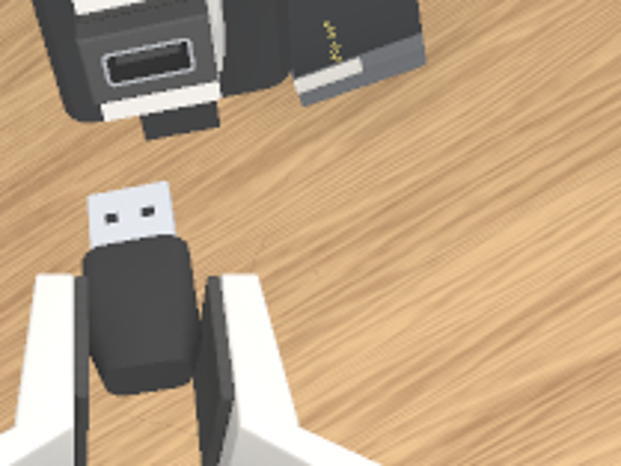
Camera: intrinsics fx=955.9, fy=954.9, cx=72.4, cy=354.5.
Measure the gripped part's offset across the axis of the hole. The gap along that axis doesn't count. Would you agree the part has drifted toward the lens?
No

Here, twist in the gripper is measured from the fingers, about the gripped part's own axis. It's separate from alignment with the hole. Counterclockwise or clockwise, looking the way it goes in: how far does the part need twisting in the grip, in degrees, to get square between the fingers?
clockwise, 13 degrees

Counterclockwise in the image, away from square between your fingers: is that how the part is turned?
Yes

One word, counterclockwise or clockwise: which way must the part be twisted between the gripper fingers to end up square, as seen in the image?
clockwise

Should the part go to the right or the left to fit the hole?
It should go to the right.

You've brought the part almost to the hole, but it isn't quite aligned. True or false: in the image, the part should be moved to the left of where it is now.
False

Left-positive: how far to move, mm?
-4.2 mm

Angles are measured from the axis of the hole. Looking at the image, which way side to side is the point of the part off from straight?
Left

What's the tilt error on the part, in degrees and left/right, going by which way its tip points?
2° left

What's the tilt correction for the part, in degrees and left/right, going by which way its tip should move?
2° right
